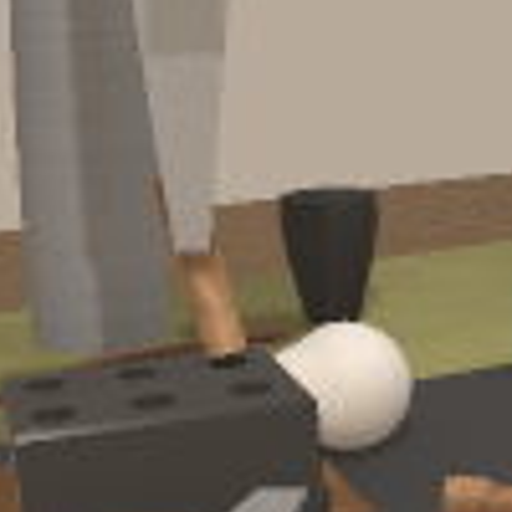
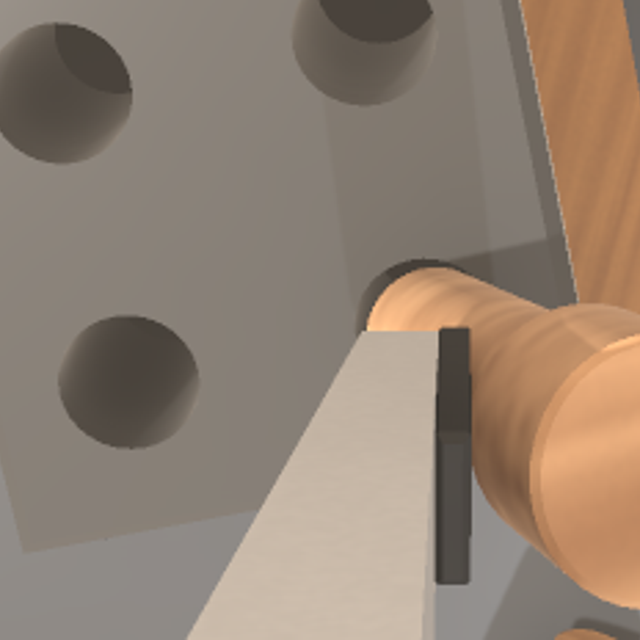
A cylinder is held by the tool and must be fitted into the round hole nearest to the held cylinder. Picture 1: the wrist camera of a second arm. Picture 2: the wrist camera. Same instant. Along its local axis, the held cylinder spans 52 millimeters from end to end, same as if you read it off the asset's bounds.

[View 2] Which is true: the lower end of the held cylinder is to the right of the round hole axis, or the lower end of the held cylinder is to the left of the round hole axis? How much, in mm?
right, 0.8 mm

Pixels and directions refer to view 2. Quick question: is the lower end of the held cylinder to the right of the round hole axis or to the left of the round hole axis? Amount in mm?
right, 0.8 mm

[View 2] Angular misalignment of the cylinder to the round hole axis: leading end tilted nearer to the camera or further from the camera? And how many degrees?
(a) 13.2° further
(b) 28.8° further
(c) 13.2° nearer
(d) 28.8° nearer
a

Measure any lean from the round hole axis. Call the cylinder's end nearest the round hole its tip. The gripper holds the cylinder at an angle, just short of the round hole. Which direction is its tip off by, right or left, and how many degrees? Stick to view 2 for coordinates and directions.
Left, 14.7 degrees

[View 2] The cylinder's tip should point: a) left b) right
b

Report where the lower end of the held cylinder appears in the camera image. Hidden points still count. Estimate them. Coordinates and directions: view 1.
(227, 353)

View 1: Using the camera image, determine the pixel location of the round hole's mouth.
(227, 362)

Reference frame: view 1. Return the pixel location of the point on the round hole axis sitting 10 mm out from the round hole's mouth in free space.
(225, 327)

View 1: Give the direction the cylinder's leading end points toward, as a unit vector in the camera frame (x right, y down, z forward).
[0.28, 0.96, 0.00]

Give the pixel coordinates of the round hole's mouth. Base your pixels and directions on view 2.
(425, 326)

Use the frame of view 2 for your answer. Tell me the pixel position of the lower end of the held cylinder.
(433, 337)

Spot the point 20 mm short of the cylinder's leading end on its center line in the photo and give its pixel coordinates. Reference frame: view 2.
(501, 376)

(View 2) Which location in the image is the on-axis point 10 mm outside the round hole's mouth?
(422, 371)

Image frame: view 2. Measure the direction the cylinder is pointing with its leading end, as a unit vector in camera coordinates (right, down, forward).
[-0.28, 0.05, 0.96]

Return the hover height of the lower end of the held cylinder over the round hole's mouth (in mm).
2.1 mm

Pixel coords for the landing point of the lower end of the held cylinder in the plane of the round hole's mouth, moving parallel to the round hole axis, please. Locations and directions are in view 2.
(434, 328)

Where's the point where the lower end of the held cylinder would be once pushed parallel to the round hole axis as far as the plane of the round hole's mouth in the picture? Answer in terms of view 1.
(228, 361)
